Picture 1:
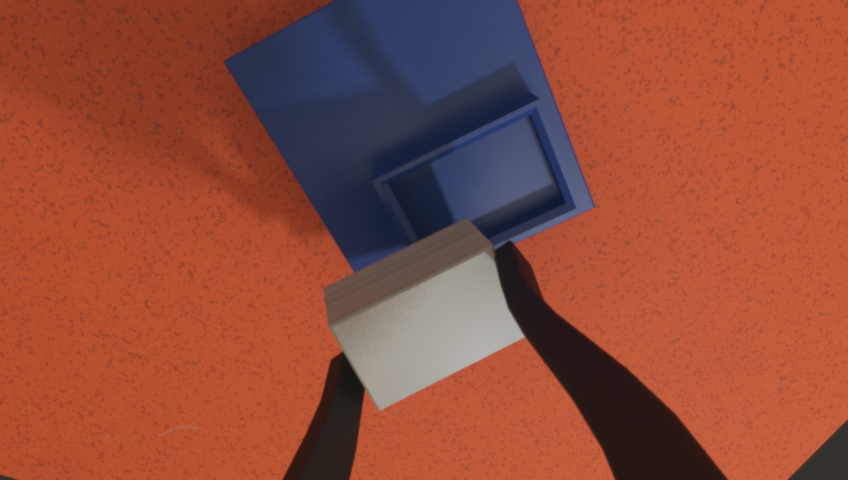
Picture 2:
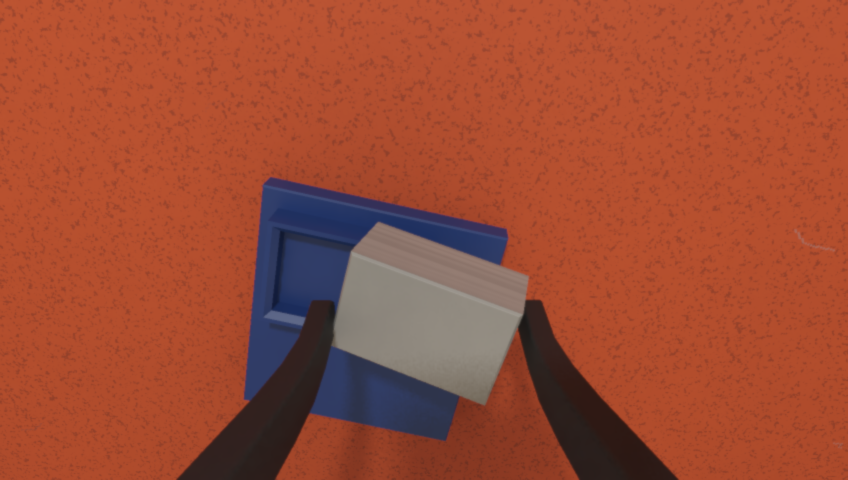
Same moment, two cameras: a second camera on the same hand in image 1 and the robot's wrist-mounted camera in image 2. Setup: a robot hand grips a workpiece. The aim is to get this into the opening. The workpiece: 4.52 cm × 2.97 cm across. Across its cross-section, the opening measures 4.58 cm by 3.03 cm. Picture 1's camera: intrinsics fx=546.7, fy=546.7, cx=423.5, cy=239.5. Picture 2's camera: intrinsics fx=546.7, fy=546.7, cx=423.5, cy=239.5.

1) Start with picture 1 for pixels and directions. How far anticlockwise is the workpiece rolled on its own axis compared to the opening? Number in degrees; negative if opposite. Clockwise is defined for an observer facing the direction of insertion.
-3
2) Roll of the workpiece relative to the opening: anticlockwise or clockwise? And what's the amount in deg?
3° clockwise
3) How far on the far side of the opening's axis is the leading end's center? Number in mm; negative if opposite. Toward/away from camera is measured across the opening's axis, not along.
21
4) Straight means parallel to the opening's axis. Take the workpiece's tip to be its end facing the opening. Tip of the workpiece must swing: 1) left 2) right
2
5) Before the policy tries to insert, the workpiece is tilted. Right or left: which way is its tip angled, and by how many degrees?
Left, 10 degrees
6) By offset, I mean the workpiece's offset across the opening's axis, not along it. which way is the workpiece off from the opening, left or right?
left
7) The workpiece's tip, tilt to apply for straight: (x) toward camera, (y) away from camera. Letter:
x
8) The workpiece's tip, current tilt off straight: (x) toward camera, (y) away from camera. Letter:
y
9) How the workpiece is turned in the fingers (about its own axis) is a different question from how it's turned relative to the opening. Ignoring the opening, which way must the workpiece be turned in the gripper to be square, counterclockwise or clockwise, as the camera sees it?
It must be turned counterclockwise in the gripper.
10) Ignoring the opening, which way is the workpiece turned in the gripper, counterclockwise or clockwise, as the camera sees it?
It's turned clockwise in the gripper.
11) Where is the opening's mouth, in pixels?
(479, 196)
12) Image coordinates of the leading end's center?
(415, 292)
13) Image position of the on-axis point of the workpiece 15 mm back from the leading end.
(426, 316)
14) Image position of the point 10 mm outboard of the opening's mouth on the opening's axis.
(484, 208)
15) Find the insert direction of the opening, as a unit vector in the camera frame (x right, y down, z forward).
[-0.05, -0.41, 0.91]
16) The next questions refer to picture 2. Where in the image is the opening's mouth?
(343, 289)
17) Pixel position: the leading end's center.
(438, 291)
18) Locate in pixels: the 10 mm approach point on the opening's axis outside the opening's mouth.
(336, 306)
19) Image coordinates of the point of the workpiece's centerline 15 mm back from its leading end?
(426, 315)
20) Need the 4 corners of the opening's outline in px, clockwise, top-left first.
(278, 233), (421, 264), (403, 341), (269, 313)
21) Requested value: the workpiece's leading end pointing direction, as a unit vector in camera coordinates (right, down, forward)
[0.24, -0.36, 0.90]
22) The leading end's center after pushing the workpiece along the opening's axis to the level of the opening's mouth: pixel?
(439, 271)
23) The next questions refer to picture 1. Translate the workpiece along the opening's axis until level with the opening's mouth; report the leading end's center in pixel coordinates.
(413, 273)
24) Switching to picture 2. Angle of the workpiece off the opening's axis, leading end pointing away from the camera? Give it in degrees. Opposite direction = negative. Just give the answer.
1
